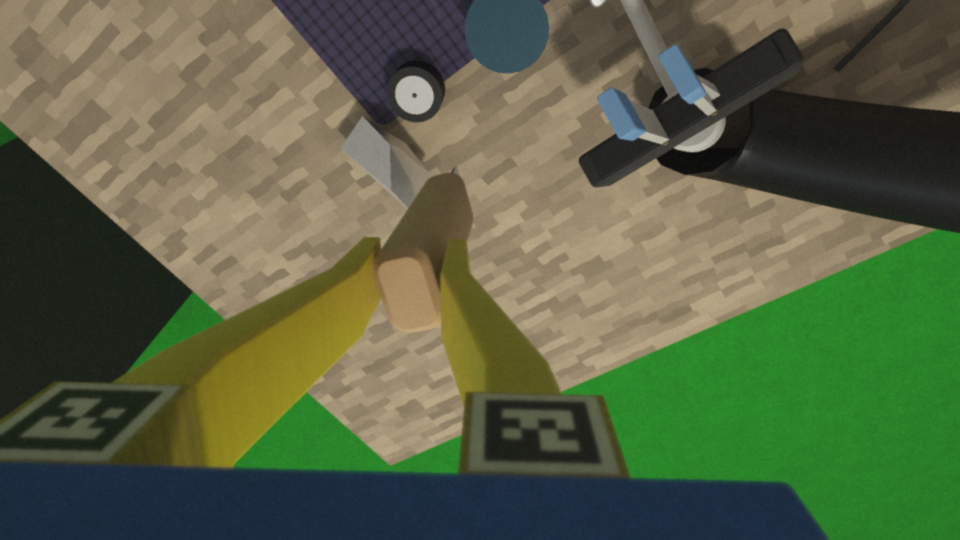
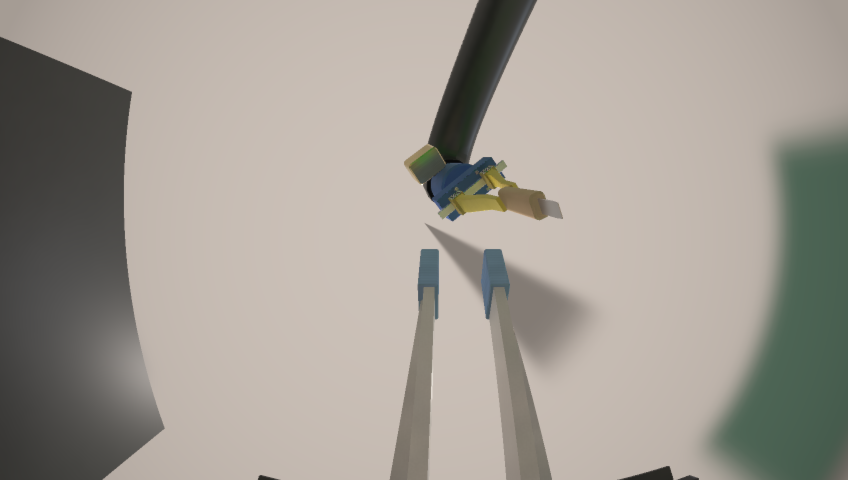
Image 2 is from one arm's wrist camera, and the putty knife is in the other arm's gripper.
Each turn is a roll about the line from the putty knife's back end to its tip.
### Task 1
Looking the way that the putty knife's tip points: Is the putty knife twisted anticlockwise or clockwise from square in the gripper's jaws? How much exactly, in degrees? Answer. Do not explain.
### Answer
anticlockwise, 15°

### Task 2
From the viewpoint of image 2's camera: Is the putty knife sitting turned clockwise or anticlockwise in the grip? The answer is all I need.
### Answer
clockwise

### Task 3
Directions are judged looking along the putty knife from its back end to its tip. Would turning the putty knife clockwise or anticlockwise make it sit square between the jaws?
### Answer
clockwise
